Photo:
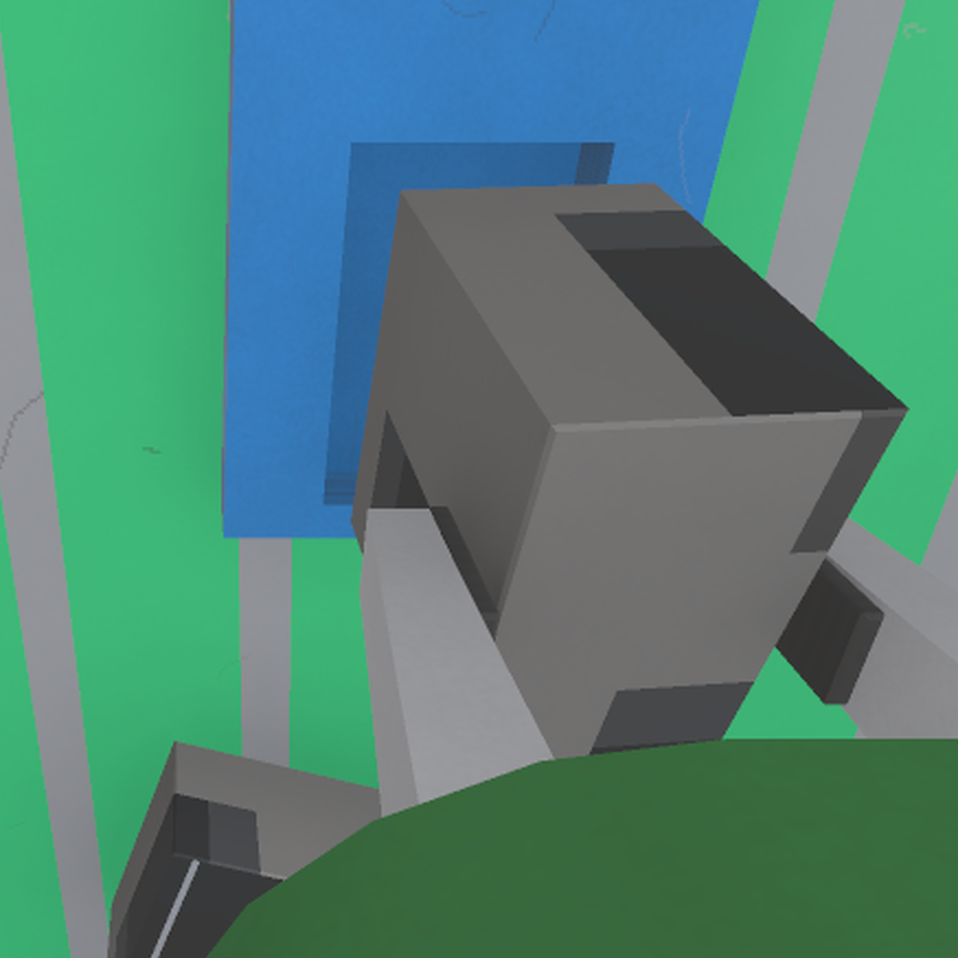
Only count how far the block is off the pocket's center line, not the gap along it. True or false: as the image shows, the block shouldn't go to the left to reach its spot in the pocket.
False

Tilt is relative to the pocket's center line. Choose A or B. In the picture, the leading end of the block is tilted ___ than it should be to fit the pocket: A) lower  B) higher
B

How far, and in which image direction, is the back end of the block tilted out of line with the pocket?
5.4° to the right

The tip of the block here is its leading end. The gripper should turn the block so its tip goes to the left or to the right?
So the tip goes to the right.
